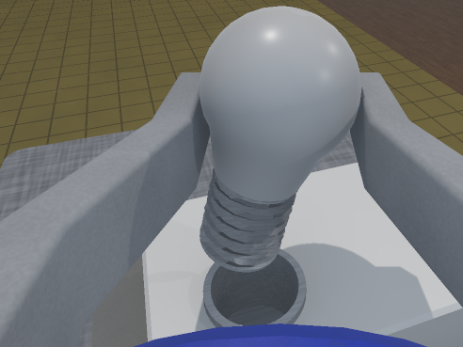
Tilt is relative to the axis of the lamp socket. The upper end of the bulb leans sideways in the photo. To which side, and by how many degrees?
Right, 14°

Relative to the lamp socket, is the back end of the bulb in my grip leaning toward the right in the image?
Yes

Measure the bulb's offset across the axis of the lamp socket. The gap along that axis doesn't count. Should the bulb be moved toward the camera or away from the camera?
toward the camera

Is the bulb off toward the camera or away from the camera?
away from the camera

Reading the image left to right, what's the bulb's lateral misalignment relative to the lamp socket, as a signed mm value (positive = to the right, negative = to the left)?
-4.3 mm

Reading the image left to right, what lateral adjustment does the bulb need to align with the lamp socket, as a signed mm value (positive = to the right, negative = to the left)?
+4.3 mm
